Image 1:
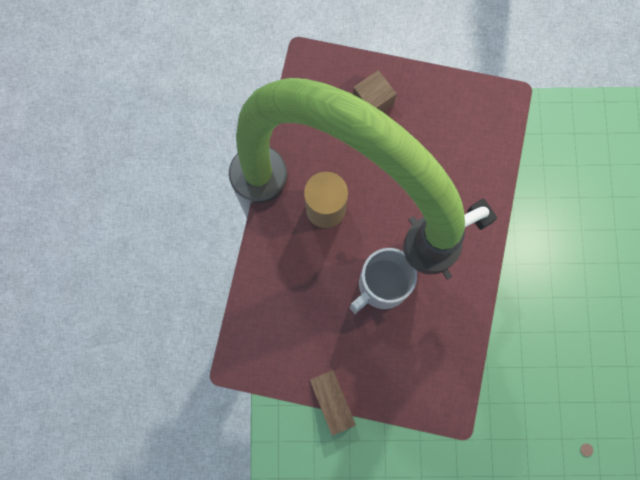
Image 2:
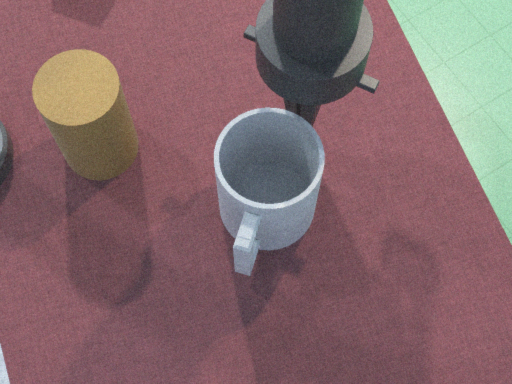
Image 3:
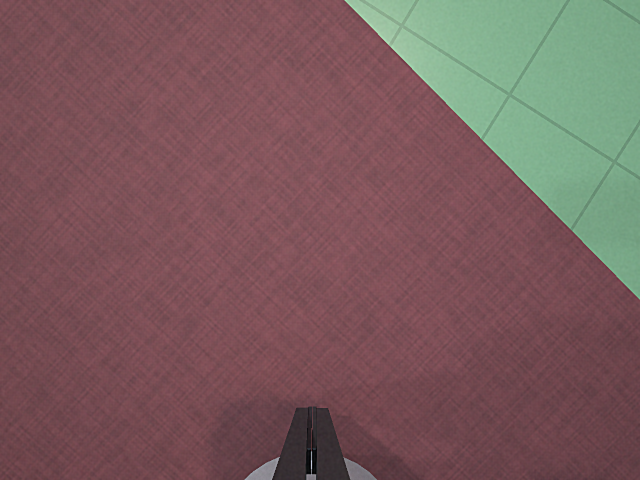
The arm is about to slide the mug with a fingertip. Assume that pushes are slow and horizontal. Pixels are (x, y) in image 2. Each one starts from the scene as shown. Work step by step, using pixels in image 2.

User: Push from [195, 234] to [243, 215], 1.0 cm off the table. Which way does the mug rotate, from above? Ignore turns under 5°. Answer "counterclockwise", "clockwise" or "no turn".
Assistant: Center of mass: [265, 193]
The line of the push goes through the center of mass.
That leaves almost no lever to turn it.
Answer: no turn

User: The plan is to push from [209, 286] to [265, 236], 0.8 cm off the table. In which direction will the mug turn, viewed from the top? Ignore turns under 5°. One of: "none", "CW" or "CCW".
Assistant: Center of mass: [265, 193]
Looking along the push, its line passes 1.7 cm right of the center of mass.
Pushing on the right turns it counterclockwise.
Answer: CCW

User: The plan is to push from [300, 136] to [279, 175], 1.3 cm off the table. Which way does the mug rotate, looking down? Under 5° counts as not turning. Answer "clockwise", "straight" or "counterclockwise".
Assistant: Center of mass: [265, 193]
Looking along the push, its line passes 0.1 cm right of the center of mass.
That leaves almost no lever to turn it.
Answer: straight

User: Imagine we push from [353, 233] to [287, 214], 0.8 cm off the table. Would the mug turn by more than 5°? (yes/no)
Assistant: Center of mass: [265, 193]
The line of the push goes through the center of mass.
That leaves almost no lever to turn it.
Answer: no
